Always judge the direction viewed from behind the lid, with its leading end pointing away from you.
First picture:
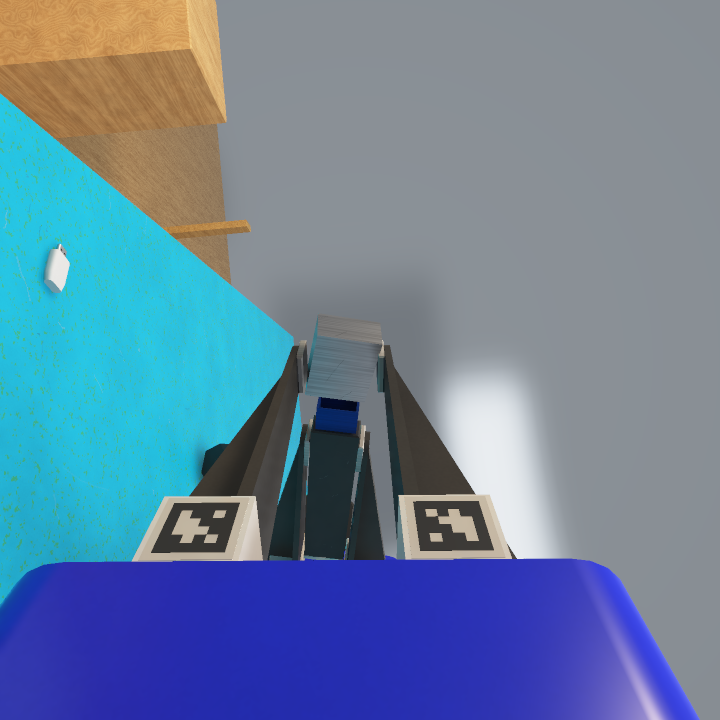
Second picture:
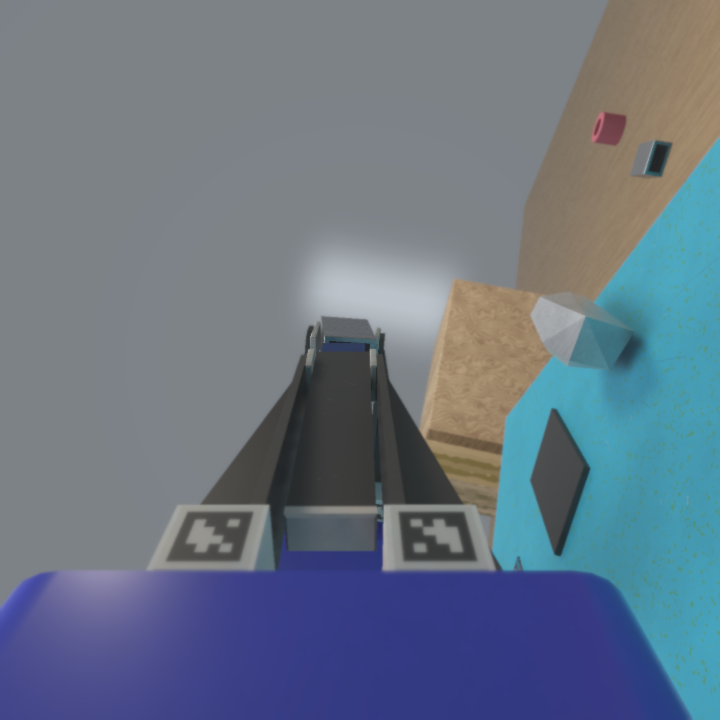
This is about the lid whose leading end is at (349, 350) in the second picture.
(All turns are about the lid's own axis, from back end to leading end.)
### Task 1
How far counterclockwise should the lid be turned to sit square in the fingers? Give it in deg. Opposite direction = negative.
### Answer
-2
